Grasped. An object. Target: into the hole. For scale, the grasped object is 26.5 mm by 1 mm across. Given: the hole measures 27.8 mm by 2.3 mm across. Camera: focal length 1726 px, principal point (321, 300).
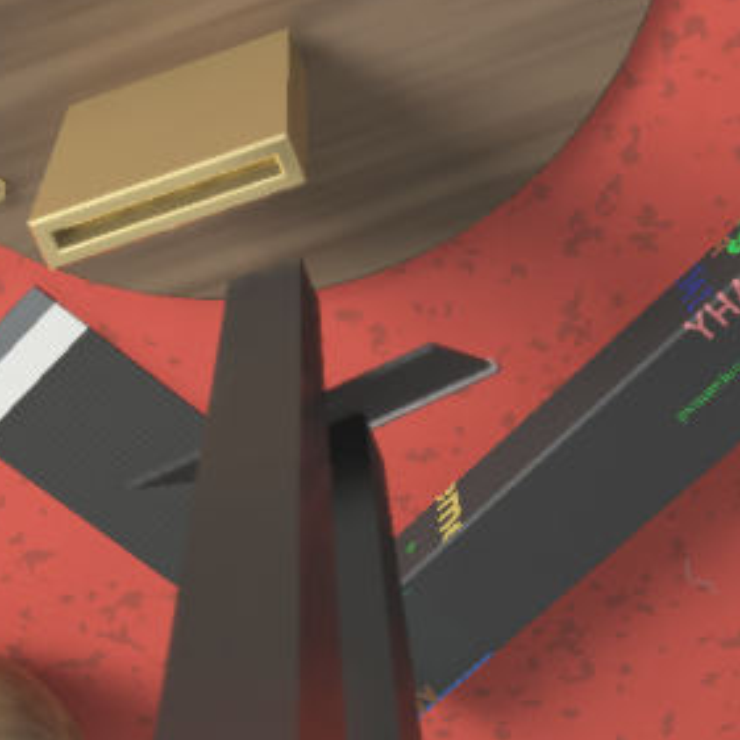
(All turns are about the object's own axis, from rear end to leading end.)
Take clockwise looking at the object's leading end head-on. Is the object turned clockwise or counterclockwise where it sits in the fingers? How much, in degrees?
clockwise, 8°
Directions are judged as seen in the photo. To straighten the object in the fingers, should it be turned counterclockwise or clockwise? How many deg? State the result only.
clockwise, 8°
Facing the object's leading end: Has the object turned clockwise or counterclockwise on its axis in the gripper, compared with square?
clockwise
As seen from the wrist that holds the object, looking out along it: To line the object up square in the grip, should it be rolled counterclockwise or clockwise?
clockwise
